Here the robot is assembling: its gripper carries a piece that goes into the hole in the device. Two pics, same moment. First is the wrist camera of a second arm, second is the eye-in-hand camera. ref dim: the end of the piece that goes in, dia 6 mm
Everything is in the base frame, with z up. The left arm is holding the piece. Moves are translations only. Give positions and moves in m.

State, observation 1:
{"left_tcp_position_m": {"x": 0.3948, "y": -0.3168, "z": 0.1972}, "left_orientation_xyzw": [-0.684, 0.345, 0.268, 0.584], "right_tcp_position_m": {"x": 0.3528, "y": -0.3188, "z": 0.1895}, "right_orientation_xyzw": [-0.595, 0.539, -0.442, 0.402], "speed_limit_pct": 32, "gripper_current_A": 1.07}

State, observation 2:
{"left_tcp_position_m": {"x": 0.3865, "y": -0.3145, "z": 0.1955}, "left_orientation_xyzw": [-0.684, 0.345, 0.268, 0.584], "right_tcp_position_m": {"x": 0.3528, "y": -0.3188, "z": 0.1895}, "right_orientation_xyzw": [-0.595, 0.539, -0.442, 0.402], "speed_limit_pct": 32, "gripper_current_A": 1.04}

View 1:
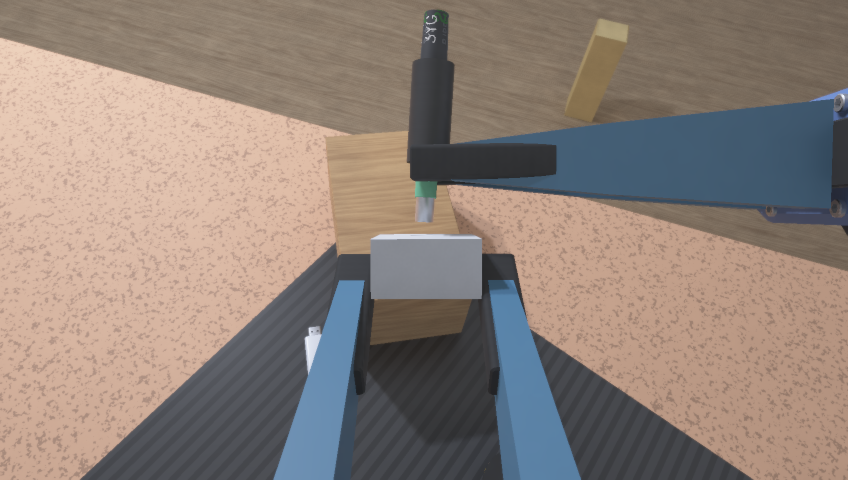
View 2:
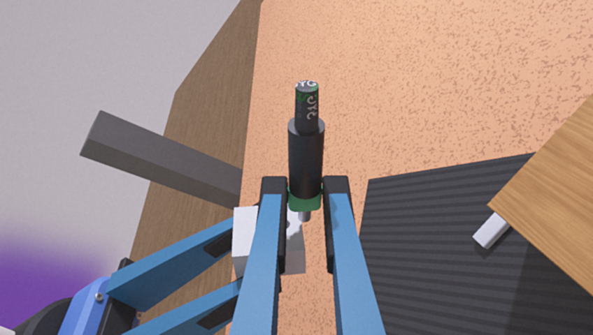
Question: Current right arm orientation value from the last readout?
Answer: [-0.595, 0.539, -0.442, 0.402]
